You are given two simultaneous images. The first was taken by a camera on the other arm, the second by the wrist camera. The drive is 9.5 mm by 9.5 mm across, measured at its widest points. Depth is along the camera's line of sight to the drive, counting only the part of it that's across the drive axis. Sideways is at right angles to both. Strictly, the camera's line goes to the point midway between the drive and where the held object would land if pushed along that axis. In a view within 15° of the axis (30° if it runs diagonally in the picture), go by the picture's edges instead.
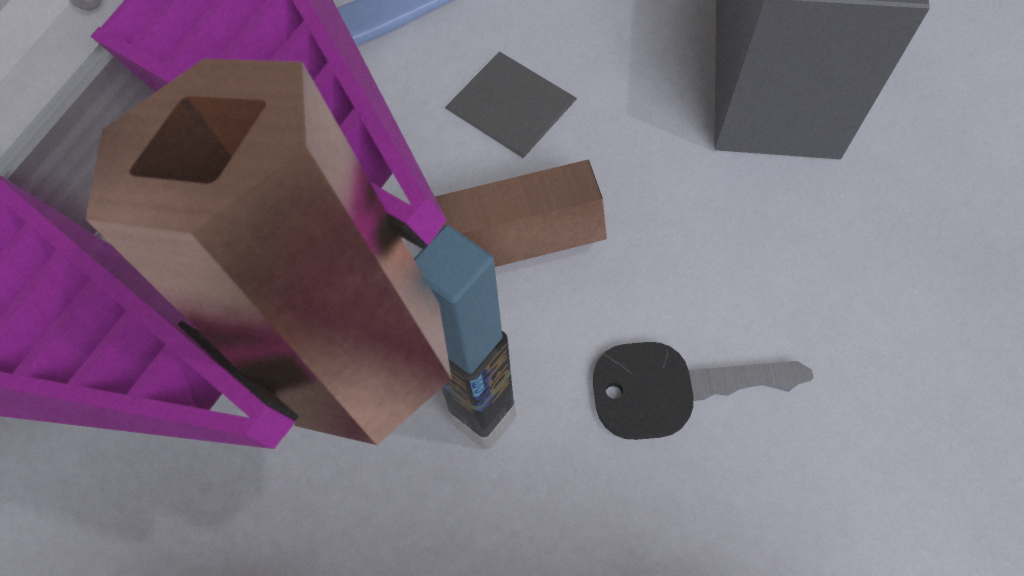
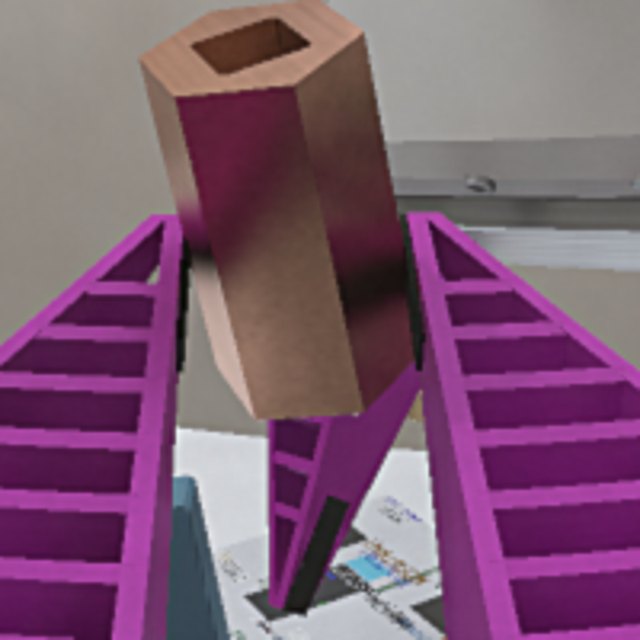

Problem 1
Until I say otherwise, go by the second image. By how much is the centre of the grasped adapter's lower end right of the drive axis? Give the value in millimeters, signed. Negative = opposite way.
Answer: 21.1

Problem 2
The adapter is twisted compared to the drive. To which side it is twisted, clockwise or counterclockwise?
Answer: Counterclockwise

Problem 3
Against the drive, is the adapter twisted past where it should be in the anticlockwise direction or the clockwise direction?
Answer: anticlockwise

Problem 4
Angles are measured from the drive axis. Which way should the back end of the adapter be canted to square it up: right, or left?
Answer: It should be canted right.

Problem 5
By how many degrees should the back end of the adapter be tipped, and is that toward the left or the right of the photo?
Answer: 3.0°, toward the right.

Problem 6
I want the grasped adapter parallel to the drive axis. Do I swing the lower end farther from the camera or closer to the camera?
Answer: Closer

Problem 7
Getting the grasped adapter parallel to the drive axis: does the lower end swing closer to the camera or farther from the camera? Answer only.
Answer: Closer

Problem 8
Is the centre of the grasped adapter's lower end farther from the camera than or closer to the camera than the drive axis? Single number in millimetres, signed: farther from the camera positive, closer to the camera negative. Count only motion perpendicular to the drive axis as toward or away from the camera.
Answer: 3.1

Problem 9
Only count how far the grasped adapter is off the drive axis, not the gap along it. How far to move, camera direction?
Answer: 3.1 mm toward the camera.

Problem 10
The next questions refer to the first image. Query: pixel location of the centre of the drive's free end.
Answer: x=449, y=261

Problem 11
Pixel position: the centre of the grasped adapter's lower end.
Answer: x=370, y=364

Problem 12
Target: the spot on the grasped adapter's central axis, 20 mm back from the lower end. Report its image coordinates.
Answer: x=298, y=270

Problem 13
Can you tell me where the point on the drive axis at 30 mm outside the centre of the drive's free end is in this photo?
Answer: x=424, y=143

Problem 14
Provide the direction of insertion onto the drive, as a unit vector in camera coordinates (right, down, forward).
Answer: [0.03, 0.42, 0.91]

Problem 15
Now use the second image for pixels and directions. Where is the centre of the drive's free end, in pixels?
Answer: x=149, y=494

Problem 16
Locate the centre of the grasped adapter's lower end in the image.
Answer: x=319, y=362

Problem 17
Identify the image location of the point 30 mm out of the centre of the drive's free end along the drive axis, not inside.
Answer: x=96, y=240

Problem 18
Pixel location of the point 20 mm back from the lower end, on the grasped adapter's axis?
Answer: x=286, y=213

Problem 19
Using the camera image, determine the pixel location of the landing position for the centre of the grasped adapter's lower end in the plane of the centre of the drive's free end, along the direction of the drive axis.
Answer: x=335, y=449

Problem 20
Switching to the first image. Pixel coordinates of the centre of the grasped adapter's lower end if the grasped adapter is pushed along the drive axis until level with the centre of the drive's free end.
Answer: x=384, y=391

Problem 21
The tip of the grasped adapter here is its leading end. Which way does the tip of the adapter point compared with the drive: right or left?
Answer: Right

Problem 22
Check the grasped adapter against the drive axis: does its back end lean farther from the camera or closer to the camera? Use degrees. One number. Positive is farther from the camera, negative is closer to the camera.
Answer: 15.0

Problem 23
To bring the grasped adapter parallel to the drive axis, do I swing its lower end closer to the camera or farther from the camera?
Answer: Farther
